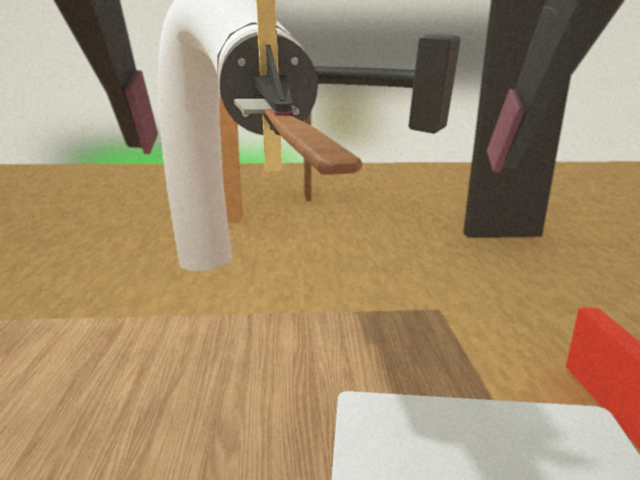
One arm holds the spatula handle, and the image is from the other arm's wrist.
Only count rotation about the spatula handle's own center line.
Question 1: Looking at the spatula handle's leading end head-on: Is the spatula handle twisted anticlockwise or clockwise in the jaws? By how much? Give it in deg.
2° clockwise

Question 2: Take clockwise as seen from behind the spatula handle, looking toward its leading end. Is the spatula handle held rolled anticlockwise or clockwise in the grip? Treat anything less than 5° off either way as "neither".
neither

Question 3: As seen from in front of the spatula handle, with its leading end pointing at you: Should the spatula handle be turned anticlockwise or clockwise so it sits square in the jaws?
anticlockwise

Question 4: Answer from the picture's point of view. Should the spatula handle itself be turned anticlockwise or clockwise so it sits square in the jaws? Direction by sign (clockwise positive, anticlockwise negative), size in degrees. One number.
-2
